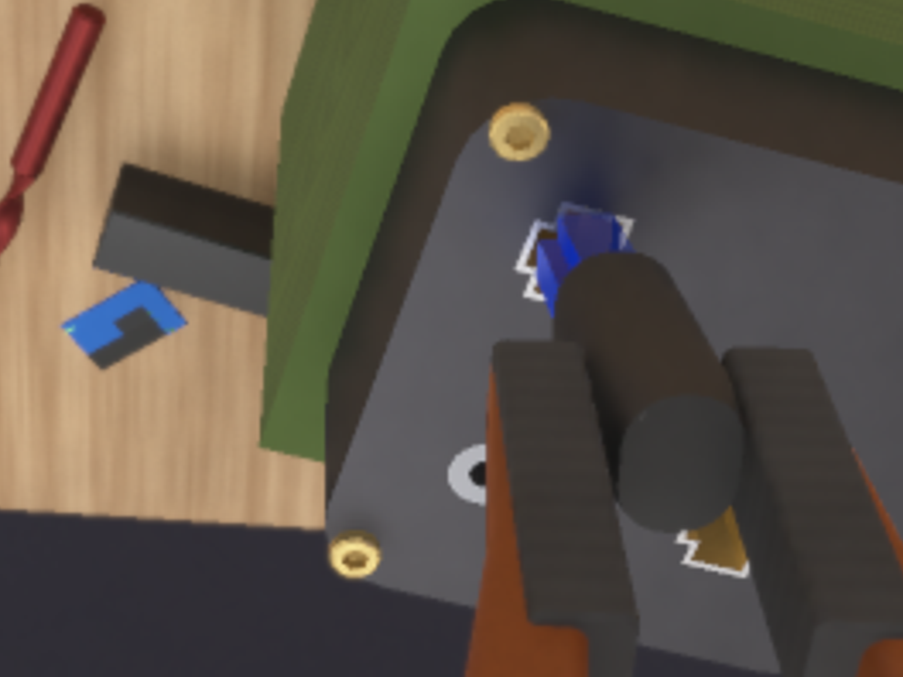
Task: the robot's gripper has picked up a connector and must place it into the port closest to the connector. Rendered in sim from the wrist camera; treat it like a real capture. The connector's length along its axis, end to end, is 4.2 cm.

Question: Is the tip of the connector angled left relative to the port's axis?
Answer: Yes
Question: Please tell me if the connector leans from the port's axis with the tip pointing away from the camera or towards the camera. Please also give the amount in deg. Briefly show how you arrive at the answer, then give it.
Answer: Tip at [582, 256]
30 mm back along its center line: [647, 395]
If it were straight, that would be at [624, 422]
The difference has a component of 20.8 px towards the camera
At about 7.8 px/mm, that's 20.8 / 7.8 = 2.7 mm
Its tail end leans asin(2.7 / 30) = 5° that way, so its tip points away from the camera
So: Away, 5°
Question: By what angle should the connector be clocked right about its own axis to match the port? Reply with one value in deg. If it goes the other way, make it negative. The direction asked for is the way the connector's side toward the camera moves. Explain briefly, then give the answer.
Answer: Across its tip, its midline runs from [545, 256] to [618, 256]
Matched to the port, that would run from [547, 248] to [616, 264]
So it's rolled about 15° left
So: 15
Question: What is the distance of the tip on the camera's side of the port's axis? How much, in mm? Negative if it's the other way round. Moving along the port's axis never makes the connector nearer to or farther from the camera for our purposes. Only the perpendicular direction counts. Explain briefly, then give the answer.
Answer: Tip at [582, 256], port at [578, 258]
Gap along the axis ≈ 1.0 mm
Pushed straight in, it lands at [580, 252]
Its miss has a component of 5.5 px towards the camera
Scale that way ≈ 6.93 px/mm
Offset = 5.5 / 6.93 = 0.8 mm
So: 0.8
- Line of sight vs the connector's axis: 30°
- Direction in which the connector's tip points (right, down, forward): [-0.04, -0.32, 0.95]
